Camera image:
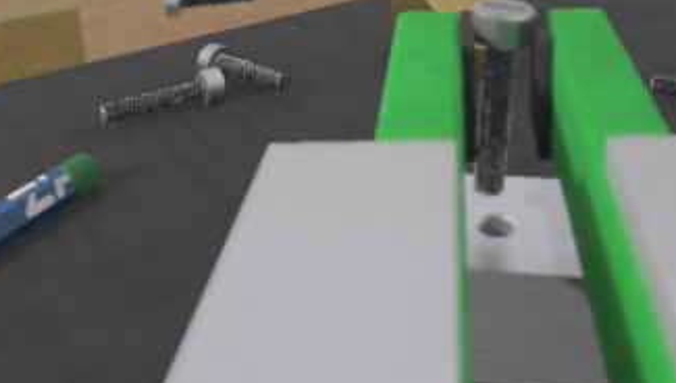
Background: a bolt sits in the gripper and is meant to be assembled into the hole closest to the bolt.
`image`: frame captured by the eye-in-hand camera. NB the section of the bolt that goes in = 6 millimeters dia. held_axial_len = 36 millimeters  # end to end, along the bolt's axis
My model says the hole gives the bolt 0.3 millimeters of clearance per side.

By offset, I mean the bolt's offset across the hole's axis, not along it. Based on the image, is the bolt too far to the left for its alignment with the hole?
Yes
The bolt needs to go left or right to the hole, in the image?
Right
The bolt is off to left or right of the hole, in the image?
Left
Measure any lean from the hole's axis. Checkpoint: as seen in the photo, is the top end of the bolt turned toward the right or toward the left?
right
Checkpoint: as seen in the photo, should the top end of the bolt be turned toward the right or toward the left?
left
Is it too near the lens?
No
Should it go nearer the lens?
Yes
